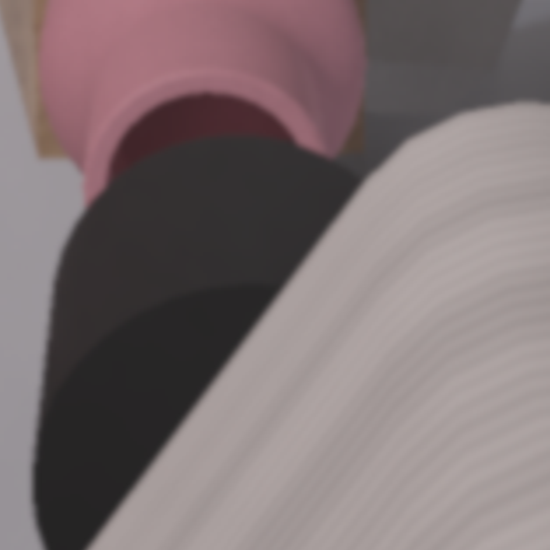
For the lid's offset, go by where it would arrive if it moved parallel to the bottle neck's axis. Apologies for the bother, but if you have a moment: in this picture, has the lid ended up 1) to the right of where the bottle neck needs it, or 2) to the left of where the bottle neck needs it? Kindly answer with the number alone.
1
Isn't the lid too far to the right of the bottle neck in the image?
Yes
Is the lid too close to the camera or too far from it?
Too far
